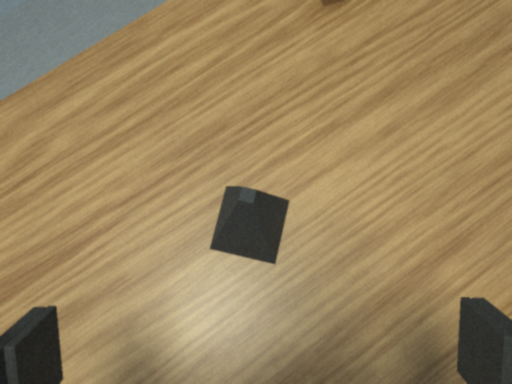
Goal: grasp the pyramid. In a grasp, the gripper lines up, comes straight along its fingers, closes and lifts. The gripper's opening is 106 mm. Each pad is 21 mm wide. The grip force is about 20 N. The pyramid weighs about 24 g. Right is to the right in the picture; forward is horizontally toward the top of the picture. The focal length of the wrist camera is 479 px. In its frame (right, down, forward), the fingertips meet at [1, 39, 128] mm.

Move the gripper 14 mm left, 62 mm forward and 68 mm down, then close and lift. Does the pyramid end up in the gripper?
Yes

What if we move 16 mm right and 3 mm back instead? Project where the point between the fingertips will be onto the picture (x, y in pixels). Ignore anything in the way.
[320, 351]

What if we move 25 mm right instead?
[351, 338]

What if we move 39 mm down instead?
[259, 335]

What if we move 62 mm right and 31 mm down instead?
[448, 336]
